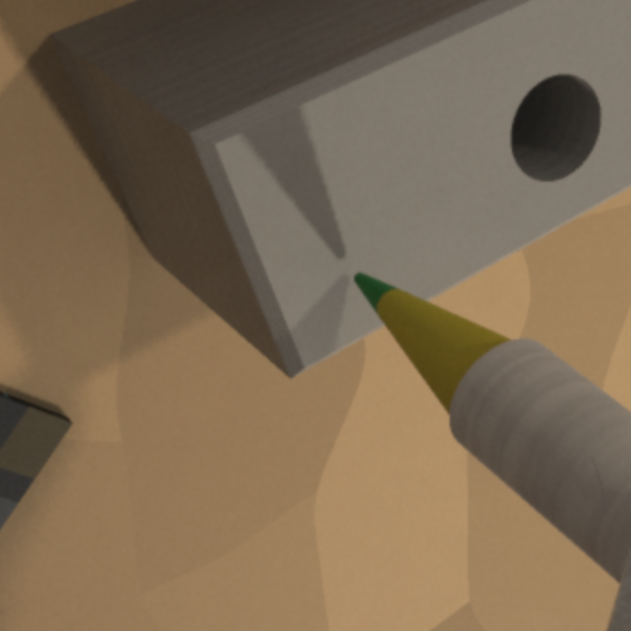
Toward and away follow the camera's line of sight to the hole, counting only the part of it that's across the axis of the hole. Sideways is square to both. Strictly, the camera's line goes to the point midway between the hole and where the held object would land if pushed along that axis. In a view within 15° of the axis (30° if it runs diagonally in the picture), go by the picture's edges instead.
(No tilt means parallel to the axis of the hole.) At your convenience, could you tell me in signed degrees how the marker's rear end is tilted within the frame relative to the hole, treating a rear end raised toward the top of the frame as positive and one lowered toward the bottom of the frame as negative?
-3°
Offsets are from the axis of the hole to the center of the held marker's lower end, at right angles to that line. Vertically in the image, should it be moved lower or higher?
Higher
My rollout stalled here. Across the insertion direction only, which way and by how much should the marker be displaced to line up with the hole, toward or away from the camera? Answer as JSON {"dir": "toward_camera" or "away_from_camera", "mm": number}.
{"dir": "away_from_camera", "mm": 18.0}
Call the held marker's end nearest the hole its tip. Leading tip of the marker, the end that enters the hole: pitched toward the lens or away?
Toward the lens
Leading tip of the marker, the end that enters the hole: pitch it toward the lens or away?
Away
